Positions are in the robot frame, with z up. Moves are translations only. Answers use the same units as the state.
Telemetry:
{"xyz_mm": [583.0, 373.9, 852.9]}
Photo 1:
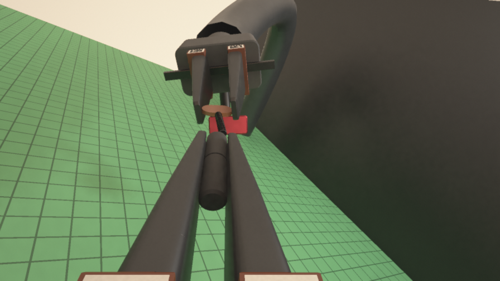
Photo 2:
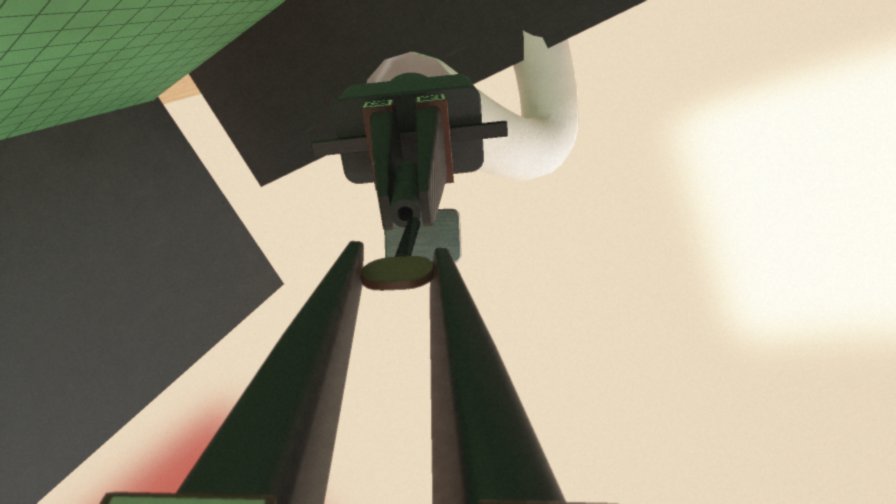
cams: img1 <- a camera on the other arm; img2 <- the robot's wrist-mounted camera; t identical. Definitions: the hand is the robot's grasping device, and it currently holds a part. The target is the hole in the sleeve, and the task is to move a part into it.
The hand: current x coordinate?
583.0
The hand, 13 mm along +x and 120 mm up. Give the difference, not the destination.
[13.0, 0.0, 120.0]
